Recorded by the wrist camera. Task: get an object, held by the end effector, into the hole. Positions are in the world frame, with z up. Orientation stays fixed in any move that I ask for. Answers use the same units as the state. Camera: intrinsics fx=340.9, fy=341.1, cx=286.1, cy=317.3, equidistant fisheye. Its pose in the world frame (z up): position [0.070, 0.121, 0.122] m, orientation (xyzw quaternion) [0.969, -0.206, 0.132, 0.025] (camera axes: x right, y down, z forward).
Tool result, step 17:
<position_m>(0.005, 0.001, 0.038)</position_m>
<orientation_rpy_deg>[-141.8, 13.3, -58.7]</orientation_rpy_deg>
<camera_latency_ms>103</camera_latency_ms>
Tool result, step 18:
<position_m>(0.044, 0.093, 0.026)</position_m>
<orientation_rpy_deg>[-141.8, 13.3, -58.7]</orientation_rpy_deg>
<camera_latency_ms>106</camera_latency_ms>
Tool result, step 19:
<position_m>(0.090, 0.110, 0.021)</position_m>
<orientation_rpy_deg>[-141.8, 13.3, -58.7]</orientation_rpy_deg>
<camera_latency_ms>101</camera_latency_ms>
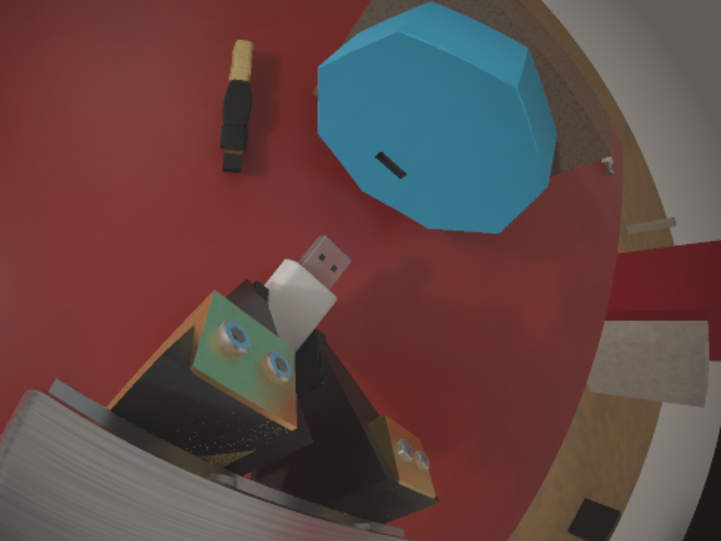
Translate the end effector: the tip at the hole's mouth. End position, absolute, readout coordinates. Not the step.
(0.124, 0.130, 0.021)
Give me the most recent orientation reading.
[-141.8, 13.3, -58.7]
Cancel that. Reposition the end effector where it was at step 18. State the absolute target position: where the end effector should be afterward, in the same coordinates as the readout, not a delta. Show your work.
Now at (0.090, 0.110, 0.021)
Move by (-0.046, -0.017, 0.005)
x: 0.090 - 0.046 = 0.044
y: 0.110 - 0.017 = 0.093
z: 0.021 + 0.005 = 0.026
Answer: (0.044, 0.093, 0.026)
